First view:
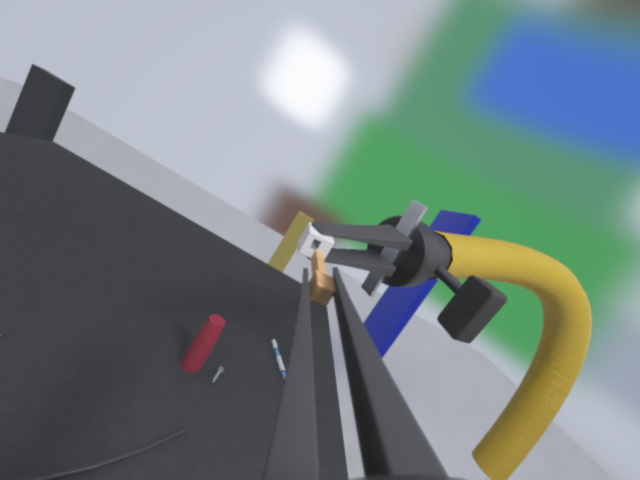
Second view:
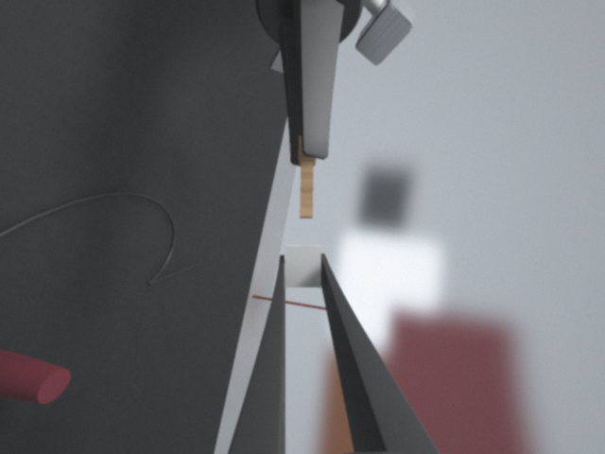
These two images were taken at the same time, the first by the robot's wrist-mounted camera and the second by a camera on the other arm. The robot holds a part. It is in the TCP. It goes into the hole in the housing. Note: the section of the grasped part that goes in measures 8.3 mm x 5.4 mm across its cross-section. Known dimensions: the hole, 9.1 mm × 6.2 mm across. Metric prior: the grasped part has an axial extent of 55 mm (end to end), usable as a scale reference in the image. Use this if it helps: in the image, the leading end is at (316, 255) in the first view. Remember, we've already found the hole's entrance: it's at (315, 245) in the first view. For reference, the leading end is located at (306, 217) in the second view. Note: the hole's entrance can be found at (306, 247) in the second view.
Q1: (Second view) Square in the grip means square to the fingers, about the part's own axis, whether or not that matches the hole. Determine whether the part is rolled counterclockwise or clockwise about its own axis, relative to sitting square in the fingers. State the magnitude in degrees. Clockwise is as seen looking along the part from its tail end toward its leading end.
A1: clockwise, 29 deg
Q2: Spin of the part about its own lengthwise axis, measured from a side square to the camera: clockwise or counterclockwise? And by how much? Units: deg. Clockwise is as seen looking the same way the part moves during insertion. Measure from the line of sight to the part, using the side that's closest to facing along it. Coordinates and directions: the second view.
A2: Unclear from this view: somewhere between 8 deg clockwise and 28 deg counterclockwise. A closer look or another angle would help.
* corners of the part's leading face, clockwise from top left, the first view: (315, 248), (322, 252), (317, 261), (310, 258)
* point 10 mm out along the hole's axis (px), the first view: (315, 250)
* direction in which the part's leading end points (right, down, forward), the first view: [-0.07, -0.36, 0.93]
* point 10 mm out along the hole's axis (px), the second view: (306, 231)
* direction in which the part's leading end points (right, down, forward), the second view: [-0.02, 0.98, -0.18]
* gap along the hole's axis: 19.2 mm
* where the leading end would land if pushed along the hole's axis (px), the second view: (305, 247)
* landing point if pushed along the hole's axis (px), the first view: (315, 245)
